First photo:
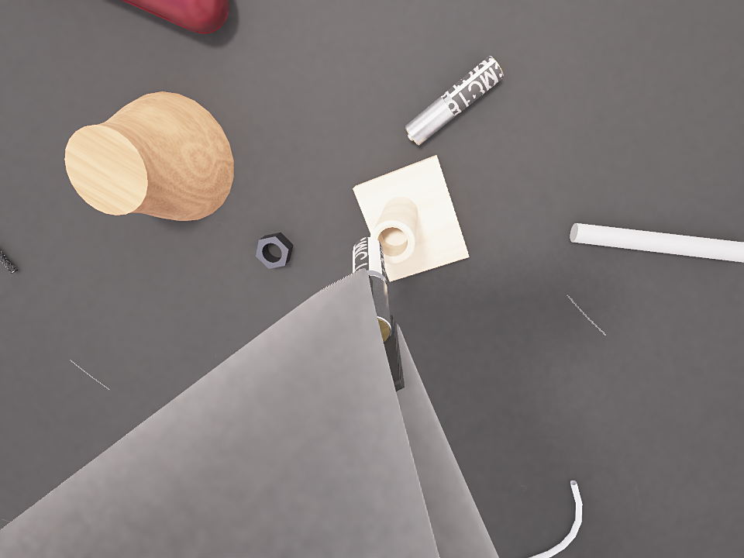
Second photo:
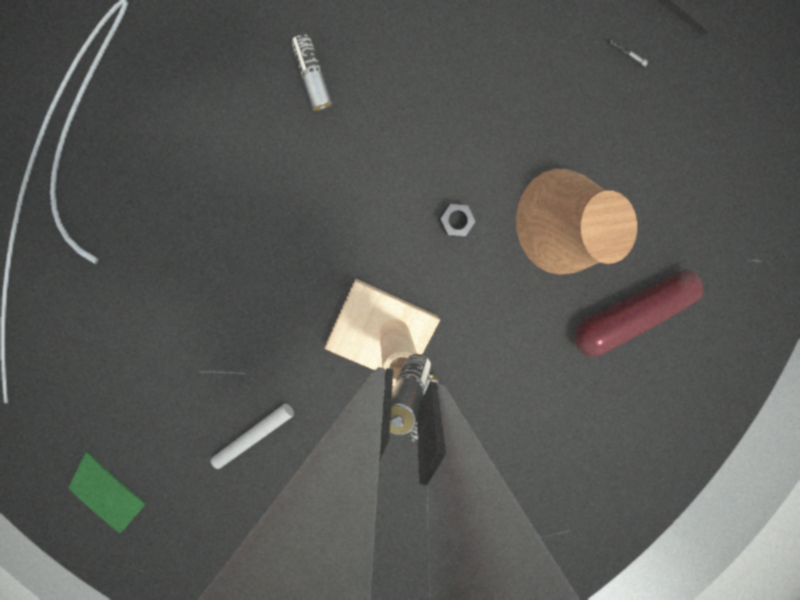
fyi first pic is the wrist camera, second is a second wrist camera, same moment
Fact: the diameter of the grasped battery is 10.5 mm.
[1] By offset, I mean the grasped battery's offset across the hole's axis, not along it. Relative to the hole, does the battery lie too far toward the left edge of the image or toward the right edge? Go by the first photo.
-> It lies too far toward the left edge.
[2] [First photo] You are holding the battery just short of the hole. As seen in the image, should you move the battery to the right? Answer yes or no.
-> Yes
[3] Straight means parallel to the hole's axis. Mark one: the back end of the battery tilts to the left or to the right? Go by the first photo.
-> right
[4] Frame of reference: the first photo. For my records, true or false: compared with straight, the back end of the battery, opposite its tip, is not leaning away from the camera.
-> False
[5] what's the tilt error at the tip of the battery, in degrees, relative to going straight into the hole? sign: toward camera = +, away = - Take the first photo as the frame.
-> +8°
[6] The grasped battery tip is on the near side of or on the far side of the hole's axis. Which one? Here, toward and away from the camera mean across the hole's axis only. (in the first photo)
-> far side
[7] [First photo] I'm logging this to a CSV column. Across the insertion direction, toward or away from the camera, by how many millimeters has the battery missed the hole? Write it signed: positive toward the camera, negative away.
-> -3.0
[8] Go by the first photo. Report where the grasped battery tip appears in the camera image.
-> (368, 250)
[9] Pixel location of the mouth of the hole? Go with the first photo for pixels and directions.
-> (392, 243)
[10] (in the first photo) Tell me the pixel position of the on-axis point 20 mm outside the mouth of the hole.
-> (386, 260)
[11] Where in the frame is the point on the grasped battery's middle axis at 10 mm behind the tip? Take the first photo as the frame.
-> (368, 264)
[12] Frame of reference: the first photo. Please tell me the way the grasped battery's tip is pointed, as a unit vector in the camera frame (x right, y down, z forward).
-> [-0.03, -0.55, 0.83]
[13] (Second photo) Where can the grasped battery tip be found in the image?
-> (417, 365)
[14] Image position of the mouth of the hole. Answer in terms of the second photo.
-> (402, 370)
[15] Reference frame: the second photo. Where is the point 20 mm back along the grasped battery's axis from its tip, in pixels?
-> (410, 386)
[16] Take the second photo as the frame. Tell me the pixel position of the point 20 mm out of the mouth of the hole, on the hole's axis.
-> (406, 392)
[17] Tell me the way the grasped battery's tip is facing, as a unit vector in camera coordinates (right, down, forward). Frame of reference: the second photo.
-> [0.17, -0.20, 0.96]
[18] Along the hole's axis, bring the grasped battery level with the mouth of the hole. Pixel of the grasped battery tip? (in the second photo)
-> (415, 357)
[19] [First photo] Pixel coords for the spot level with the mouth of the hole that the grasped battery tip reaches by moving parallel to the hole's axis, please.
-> (371, 243)
